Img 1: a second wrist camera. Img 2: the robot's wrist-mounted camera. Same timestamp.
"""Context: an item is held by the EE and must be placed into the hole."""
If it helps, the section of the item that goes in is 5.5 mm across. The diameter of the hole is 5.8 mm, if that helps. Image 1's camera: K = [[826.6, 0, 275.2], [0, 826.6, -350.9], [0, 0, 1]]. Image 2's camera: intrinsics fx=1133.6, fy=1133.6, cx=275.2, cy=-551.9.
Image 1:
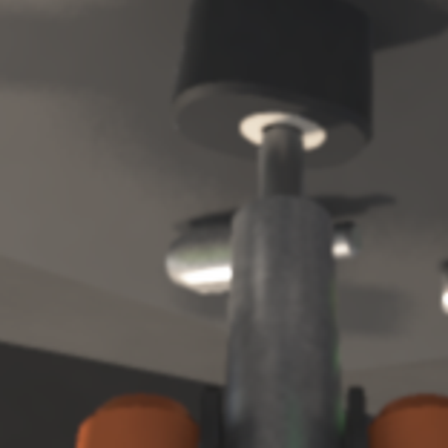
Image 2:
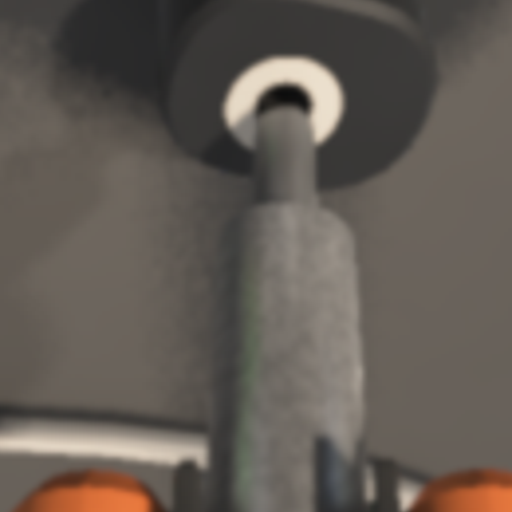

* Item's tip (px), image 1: (282,134)
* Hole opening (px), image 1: (282,131)
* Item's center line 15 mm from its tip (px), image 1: (282,264)
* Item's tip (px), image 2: (284,118)
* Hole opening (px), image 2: (283,106)
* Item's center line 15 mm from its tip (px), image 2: (285,296)
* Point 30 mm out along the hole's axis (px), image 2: (326,453)
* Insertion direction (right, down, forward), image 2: [-0.09, -0.23, 0.97]
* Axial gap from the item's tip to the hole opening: 0.06 cm
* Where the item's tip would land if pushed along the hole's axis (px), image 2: (283,113)
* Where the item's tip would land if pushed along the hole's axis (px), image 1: (282,129)

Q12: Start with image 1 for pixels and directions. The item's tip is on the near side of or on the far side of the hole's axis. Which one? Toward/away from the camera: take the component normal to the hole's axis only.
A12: Near side

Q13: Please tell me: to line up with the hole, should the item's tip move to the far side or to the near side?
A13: Far side

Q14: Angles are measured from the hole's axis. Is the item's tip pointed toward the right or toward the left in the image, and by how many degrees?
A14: Toward the left, 5°

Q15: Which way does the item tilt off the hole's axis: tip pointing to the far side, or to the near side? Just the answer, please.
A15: Far side

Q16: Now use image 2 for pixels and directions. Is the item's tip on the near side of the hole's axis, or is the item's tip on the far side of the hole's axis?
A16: Far side

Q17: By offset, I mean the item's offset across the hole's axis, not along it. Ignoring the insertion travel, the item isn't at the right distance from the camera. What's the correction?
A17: Bring it closer to the camera.
